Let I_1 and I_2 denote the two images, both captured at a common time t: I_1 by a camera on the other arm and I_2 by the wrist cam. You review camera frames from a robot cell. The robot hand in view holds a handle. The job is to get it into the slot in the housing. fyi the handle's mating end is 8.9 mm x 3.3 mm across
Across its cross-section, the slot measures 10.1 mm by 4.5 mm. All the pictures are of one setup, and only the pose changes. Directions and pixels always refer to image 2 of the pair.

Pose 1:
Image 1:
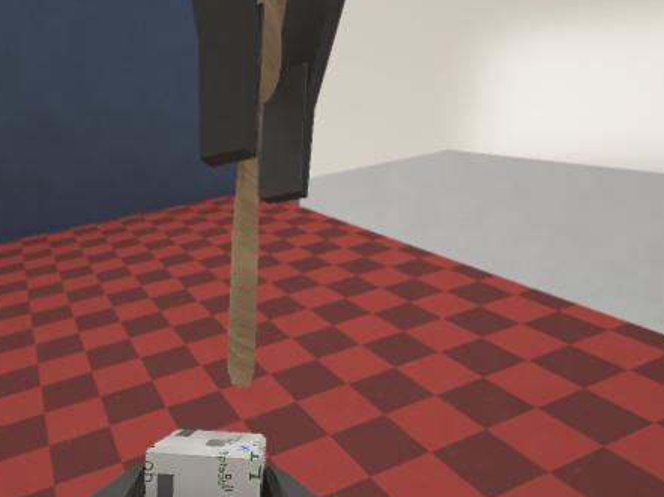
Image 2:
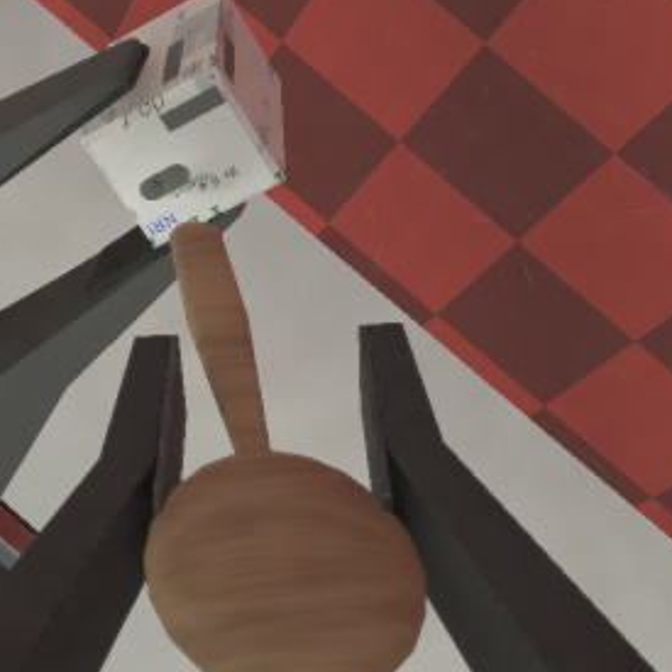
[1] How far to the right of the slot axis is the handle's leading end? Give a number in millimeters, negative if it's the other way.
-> 5.8

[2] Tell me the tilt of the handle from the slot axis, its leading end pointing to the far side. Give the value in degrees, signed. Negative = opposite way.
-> 7

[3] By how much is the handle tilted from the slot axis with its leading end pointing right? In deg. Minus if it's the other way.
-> -7
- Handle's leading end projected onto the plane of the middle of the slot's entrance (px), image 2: [195, 193]

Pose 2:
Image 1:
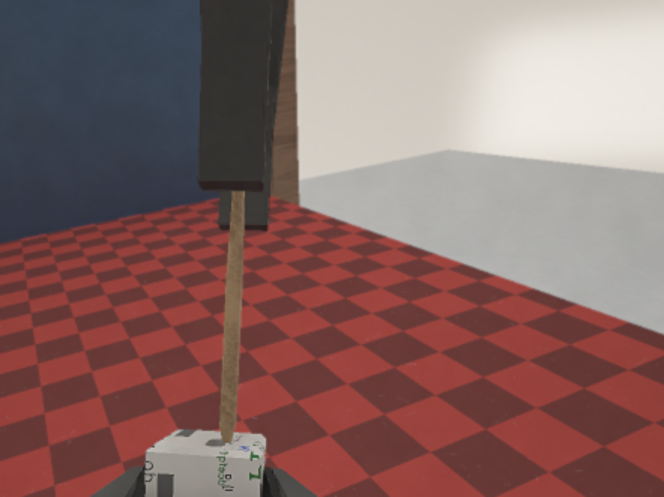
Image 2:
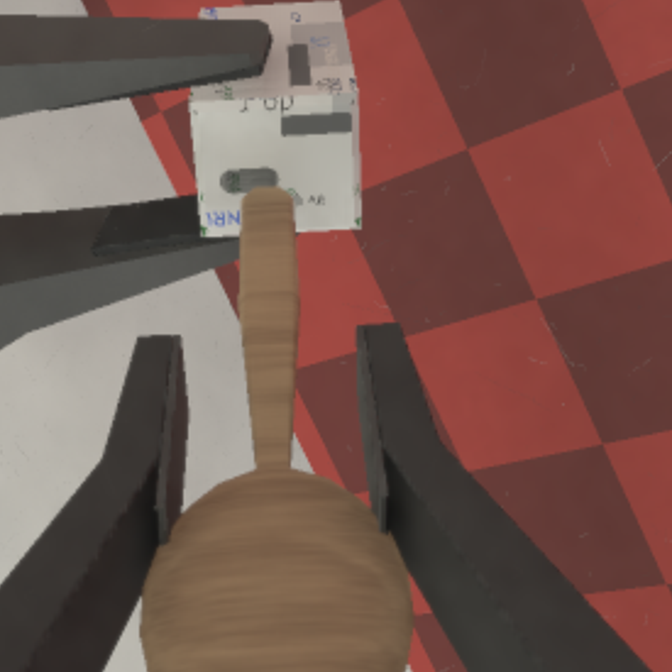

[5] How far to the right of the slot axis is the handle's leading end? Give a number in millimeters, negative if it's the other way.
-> 2.9

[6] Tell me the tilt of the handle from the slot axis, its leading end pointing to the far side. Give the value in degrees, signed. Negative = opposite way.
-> 0

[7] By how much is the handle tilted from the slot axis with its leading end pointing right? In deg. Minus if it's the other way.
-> 0
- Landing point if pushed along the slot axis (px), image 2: [266, 191]

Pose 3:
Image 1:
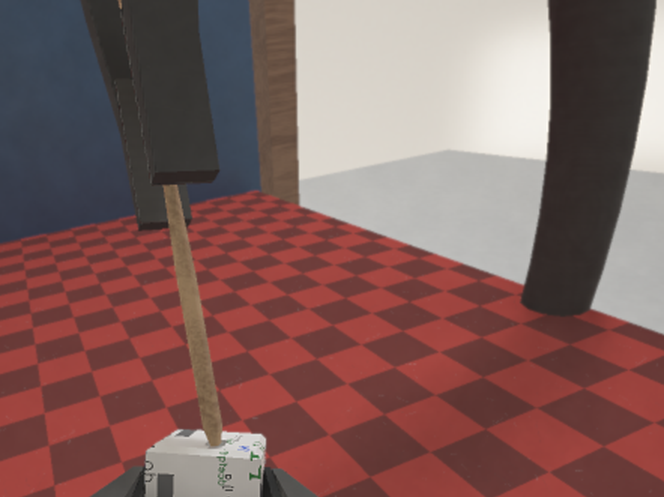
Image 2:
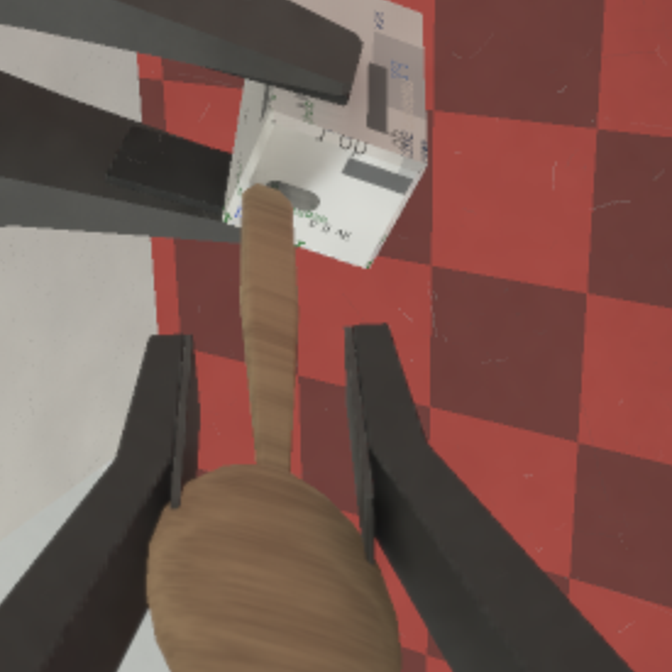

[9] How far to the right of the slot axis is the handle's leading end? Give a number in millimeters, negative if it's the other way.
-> -4.2

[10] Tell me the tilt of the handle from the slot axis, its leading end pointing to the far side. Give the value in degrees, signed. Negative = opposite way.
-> 12

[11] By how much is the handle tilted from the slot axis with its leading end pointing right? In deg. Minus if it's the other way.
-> -4
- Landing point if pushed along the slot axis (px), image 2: [267, 190]
